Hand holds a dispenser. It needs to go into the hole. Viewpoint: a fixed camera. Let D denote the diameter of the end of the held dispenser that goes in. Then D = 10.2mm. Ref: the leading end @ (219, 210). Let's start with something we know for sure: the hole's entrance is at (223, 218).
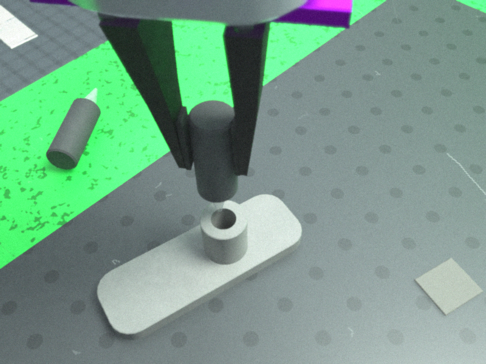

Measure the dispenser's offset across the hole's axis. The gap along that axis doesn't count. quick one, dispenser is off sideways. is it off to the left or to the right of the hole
to the left
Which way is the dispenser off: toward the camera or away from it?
Away from the camera, 4.1 mm.
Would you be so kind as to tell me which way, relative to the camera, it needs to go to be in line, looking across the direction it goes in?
Toward the camera
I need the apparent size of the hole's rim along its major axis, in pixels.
26 px
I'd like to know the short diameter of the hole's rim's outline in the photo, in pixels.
21 px
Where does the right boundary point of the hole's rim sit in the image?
(236, 217)
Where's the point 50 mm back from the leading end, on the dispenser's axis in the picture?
(213, 135)
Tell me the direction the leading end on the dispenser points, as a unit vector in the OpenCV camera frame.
[0.00, 0.62, 0.78]
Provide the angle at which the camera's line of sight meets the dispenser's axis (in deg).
35.3°
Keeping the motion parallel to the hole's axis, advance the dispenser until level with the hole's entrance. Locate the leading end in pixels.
(219, 211)
